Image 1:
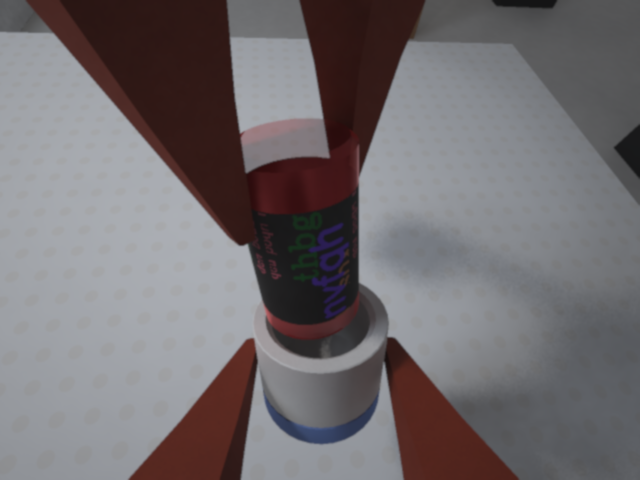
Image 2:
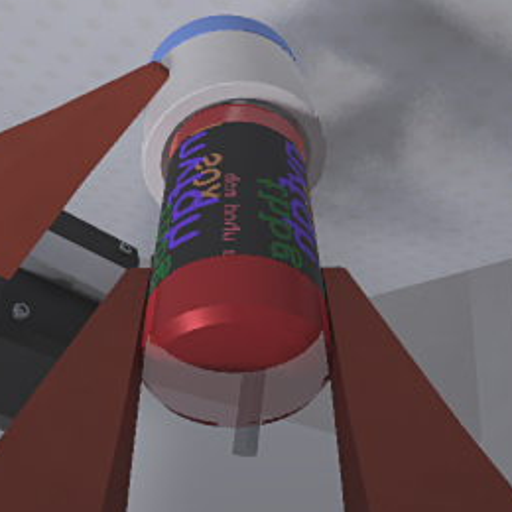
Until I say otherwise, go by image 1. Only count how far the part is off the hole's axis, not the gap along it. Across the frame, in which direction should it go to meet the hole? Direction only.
right
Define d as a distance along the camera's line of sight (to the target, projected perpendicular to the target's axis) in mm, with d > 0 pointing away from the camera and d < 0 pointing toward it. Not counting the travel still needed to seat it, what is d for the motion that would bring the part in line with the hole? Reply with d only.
-3.1
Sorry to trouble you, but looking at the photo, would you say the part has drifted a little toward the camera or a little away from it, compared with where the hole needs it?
away
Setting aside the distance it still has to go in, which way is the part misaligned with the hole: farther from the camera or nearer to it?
Farther
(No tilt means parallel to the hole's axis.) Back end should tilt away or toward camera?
away
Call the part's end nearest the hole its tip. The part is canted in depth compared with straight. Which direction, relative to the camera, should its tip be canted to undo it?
Toward the camera
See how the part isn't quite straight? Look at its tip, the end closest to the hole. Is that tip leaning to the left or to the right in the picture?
Right
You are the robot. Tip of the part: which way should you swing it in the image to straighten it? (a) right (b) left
b
